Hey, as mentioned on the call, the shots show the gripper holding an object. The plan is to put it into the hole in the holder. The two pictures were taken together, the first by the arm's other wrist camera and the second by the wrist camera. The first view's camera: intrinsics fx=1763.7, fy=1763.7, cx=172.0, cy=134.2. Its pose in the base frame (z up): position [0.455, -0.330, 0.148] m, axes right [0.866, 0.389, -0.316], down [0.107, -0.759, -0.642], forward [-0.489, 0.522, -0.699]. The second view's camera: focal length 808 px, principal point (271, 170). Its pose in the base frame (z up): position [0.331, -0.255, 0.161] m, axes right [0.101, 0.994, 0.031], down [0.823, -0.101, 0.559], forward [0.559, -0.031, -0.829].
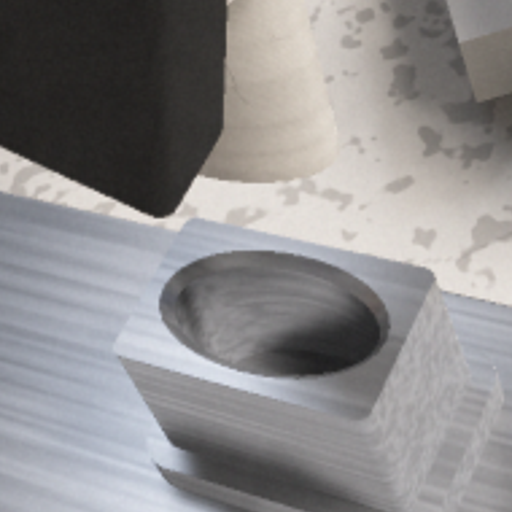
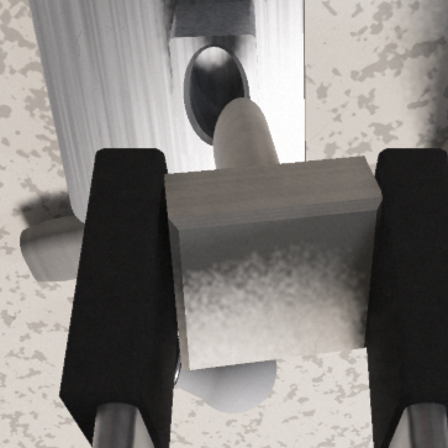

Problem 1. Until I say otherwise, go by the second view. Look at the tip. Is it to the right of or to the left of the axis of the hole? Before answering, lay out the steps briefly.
Tip at (241, 146), hole at (216, 97)
Gap along the axis ≈ 15.8 mm
Pushed straight in, it lands at (241, 95)
Its miss has a component of 24.7 px to the right
Scale that way ≈ 5.96 px/mm
Offset = 24.7 / 5.96 = 4.1 mm
Answer: right
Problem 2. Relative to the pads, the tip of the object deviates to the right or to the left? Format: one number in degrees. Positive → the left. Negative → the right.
9
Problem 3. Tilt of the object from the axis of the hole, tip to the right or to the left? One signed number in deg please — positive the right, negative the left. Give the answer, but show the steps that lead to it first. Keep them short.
Tip at (241, 146)
30 mm back along its center line: (274, 278)
If it were straight, that would be at (241, 278)
The difference has a component of 33.0 px to the right
At about 8.24 px/mm, that's 33.0 / 8.24 = 4.0 mm
Its rear end leans asin(4.0 / 30) = 8° that way, so its tip points to the left
Answer: -8
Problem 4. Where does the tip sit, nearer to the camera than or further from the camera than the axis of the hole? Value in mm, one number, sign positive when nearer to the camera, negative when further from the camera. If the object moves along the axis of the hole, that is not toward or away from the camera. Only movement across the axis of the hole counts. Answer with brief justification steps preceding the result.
The second view: tip at (241, 146), hole at (216, 97)
The first view: tip at (232, 139), hole at (270, 312)
Let g be the gap along the axis, d the offset away from the second view's camera, and s the offset to the right in the second view
s ≈ 4.1 mm
In the second view it looks 7.1 mm out along the axis: 0.48 g + 0.87 d - 0.03 s = 7.1
In the first view it looks 12.3 mm out along the axis: 0.63 g - 0.61 d + 0.48 s = 12.3
Solving: g = 15.9 mm, d = -0.5 mm
Answer: 0.5
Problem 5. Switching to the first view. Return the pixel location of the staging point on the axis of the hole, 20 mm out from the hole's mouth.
(190, 146)
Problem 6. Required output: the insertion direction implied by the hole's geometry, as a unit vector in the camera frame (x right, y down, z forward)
[0.32, 0.64, 0.70]
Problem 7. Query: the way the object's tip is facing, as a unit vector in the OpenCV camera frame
[0.24, 0.73, 0.63]
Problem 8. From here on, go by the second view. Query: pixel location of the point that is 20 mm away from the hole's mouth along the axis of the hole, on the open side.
(213, 163)
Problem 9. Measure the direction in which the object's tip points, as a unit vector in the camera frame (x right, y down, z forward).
[-0.16, -0.56, 0.81]
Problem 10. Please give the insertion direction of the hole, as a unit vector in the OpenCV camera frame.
[-0.03, -0.56, 0.83]
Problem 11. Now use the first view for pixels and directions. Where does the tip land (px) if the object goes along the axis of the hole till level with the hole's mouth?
(291, 269)
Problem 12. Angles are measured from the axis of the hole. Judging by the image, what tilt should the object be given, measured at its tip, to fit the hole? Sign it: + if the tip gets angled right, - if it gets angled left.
6°
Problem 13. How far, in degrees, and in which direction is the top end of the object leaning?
6° to the right
